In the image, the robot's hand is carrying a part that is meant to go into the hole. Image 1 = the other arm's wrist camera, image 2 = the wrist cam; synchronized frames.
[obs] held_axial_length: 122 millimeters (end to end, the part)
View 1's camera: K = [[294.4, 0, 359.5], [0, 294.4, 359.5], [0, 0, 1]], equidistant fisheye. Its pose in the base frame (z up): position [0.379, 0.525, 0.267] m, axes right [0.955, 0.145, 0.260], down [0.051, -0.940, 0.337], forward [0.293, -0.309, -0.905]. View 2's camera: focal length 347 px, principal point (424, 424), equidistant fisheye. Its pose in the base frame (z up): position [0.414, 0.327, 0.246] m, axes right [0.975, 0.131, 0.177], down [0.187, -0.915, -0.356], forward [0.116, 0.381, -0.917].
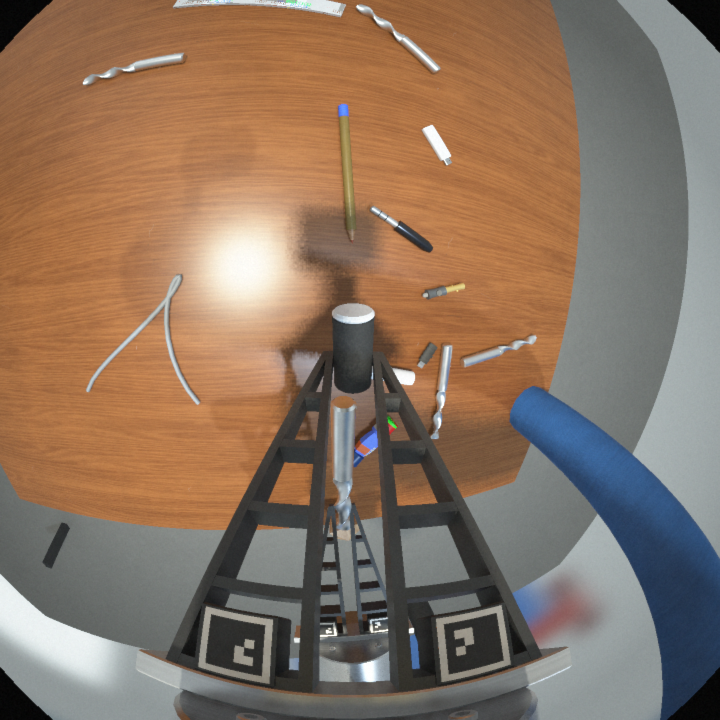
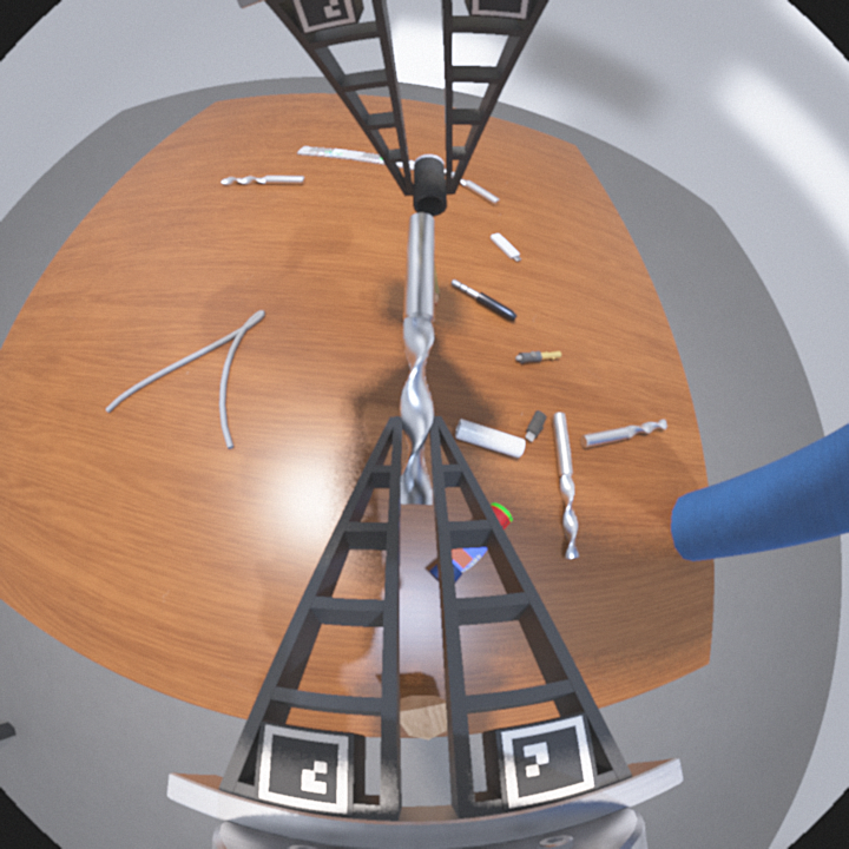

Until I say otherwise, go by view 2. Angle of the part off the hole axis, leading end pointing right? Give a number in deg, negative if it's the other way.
1.7
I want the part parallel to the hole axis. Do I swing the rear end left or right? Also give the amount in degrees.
right, 1.7°
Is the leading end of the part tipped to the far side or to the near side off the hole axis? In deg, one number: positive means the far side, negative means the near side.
0.7
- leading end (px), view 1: (343, 402)
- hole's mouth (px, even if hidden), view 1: (352, 383)
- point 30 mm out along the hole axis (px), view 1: (352, 431)
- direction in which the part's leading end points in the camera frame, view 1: [0.05, -0.86, -0.50]
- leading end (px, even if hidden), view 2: (421, 220)
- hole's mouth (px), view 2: (430, 206)
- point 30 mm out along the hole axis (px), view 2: (431, 252)
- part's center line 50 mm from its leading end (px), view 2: (419, 311)
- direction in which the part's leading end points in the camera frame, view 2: [0.01, -0.98, 0.19]
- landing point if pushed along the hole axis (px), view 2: (421, 205)
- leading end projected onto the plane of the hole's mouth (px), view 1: (343, 384)
